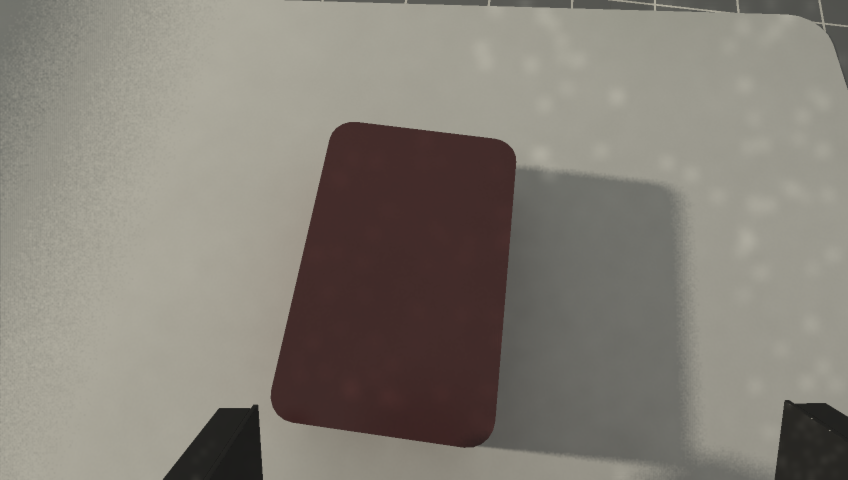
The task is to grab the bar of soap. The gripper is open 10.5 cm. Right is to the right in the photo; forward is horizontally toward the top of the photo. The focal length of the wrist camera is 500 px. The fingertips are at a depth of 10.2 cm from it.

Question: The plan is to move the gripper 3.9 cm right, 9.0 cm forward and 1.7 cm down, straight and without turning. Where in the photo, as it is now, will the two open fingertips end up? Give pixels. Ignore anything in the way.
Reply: [446, 121] and [796, 120]

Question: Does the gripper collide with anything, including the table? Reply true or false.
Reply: true
